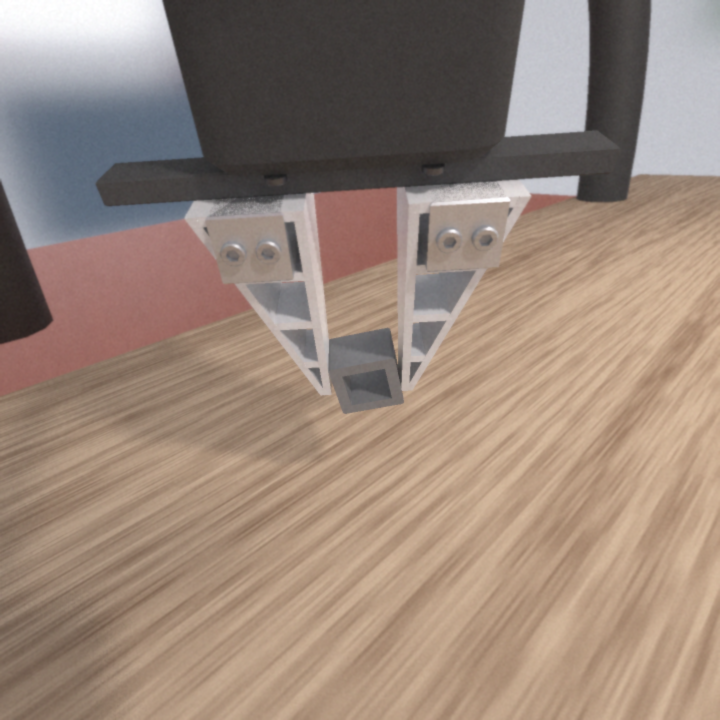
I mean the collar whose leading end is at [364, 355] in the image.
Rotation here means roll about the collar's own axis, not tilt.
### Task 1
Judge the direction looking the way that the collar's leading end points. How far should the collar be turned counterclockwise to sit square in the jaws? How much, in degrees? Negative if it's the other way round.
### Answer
-9
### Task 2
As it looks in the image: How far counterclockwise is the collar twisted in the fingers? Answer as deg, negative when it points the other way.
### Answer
9
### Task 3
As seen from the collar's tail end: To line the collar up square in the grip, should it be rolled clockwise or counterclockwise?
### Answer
clockwise
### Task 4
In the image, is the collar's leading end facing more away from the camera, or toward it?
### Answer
away
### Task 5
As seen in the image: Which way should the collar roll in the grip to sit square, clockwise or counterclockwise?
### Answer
clockwise
